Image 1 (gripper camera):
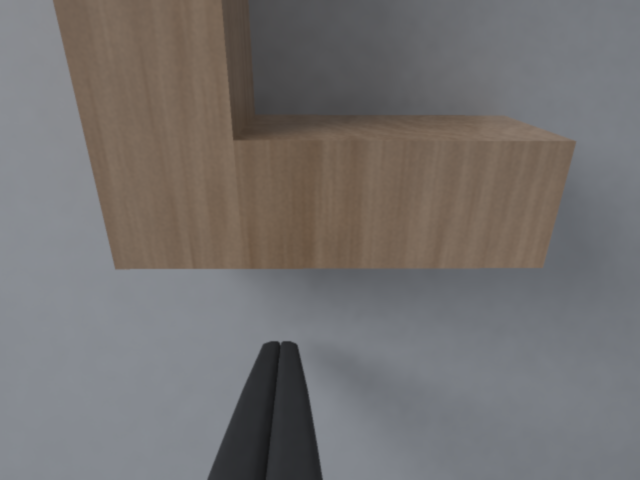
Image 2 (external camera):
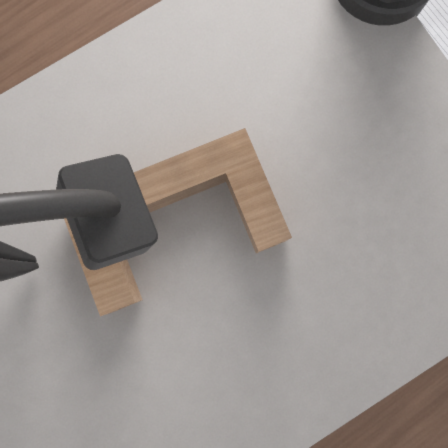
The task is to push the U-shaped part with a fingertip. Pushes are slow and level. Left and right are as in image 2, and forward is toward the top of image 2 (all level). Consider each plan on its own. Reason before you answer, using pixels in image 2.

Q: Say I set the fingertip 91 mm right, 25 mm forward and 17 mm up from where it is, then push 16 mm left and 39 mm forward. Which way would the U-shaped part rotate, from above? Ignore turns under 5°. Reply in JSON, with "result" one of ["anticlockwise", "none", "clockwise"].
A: Center of mass: (171, 209)
Path: (143, 230) to (124, 180)
Looking along the push, its line passes 25 mm left of the center of mass.
Pushing on the left turns it clockwise.
Answer: {"result": "clockwise"}

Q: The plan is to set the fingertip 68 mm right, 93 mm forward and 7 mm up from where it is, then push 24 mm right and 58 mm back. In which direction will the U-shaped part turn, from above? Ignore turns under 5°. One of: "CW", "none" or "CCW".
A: Center of mass: (171, 209)
Path: (119, 147) to (147, 219)
Looking along the push, its line passes 20 mm right of the center of mass.
Pushing on the right turns it counterclockwise.
Answer: CCW

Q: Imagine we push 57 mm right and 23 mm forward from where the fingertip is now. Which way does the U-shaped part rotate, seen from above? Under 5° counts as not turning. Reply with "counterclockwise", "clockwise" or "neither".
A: Center of mass: (171, 209)
Path: (33, 263) to (105, 234)
Looking along the push, its line passes 2 mm left of the center of mass.
That leaves almost no lever to turn it.
Answer: neither

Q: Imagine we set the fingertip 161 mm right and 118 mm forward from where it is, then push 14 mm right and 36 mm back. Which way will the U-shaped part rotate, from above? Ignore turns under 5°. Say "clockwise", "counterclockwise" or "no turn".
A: Center of mass: (171, 209)
Path: (234, 120) to (252, 162)
Looking along the push, its line passes 75 mm left of the center of mass.
Pushing on the left turns it clockwise.
Answer: clockwise

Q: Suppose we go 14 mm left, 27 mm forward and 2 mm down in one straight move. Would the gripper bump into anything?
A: Path of the gripper's tip: (33, 263) to (18, 230)
Height above the table: 8 mm to 7 mm
Nothing is in the way.
Answer: No

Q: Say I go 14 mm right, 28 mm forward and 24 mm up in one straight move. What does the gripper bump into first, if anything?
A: Path of the gripper's tip: (33, 263) to (39, 226)
Height above the table: 8 mm to 32 mm
Nothing is in the way.
Answer: Nothing
